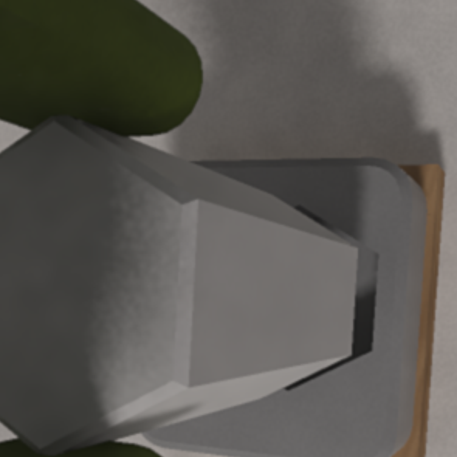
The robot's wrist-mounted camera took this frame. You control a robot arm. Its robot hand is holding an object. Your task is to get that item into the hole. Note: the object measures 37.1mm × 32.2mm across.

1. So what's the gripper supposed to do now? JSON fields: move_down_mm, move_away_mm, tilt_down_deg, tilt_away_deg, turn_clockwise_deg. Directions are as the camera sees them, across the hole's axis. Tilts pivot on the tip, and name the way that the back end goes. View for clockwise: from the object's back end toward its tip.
{"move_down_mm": -0.1, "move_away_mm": 0.0, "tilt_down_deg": 0, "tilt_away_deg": 0, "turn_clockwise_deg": 0}
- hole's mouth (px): [293, 298]
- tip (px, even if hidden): [267, 297]
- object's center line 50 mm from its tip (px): [155, 292]
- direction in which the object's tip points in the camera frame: [0.43, -0.03, 0.90]
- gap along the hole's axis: 17 mm
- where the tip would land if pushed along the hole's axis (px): [293, 298]
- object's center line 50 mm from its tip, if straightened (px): [155, 291]
